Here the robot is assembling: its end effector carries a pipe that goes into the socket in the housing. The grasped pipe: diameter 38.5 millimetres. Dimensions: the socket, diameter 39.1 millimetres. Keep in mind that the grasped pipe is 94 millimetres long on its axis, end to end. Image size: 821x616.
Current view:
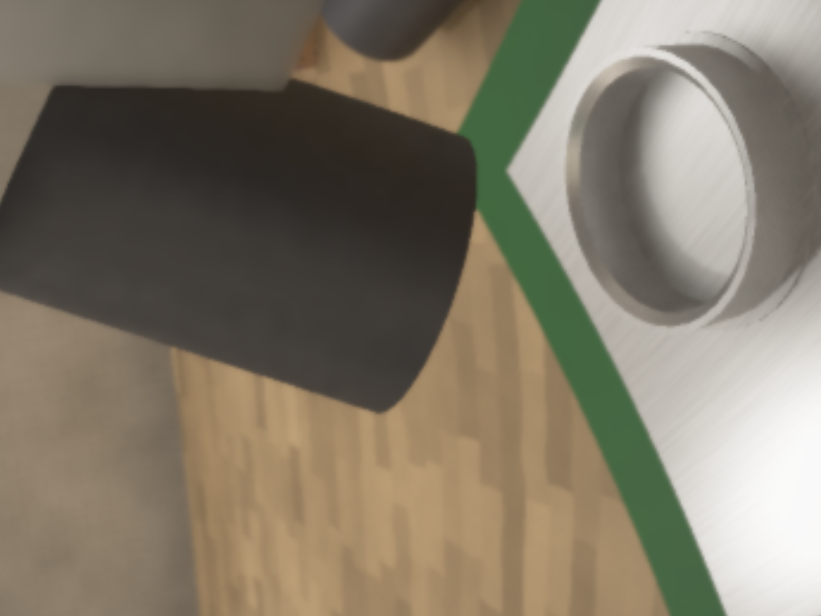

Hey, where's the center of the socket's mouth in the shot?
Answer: (649, 192)
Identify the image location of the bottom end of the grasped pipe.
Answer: (417, 274)
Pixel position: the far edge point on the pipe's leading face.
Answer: (378, 294)
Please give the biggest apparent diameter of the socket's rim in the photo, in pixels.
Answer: 249
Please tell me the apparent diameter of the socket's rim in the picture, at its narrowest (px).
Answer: 164
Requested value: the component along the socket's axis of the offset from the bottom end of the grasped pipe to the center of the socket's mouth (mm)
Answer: 49.6
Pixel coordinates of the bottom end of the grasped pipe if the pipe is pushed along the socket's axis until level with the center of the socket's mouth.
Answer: (664, 221)
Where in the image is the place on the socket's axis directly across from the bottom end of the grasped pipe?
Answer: (403, 239)
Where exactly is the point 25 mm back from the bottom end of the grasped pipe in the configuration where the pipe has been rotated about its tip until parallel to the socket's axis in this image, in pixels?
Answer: (251, 307)
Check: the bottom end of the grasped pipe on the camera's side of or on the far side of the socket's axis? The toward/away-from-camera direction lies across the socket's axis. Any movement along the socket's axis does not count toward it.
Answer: camera's side
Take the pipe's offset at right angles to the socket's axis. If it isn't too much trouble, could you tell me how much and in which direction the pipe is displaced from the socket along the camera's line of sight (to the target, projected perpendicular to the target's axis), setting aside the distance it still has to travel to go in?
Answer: 2.2 mm toward the camera
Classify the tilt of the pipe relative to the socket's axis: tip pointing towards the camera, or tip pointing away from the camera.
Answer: towards
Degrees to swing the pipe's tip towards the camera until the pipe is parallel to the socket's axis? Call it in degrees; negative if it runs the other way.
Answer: -15
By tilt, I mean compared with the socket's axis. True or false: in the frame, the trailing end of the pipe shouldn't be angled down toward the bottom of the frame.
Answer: False
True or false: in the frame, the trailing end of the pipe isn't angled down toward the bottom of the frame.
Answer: True
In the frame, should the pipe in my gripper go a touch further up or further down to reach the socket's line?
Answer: up
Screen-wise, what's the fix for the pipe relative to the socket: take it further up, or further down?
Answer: Take it further up on the screen.
